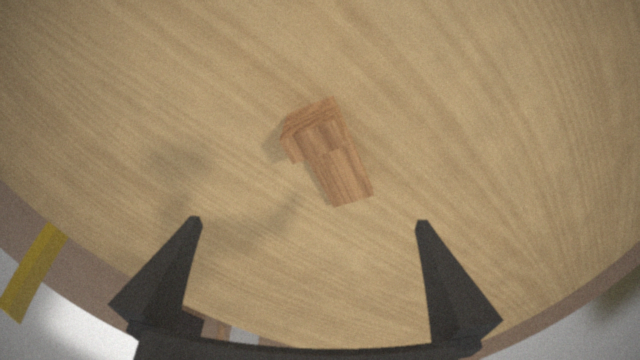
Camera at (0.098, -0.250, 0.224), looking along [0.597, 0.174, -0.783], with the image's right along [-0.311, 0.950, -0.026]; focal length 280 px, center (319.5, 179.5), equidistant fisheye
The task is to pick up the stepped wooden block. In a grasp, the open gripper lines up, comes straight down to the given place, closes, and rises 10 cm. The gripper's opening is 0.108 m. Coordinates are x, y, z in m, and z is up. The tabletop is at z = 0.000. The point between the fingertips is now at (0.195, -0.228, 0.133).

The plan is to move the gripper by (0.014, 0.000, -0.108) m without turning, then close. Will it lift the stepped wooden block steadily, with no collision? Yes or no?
Yes
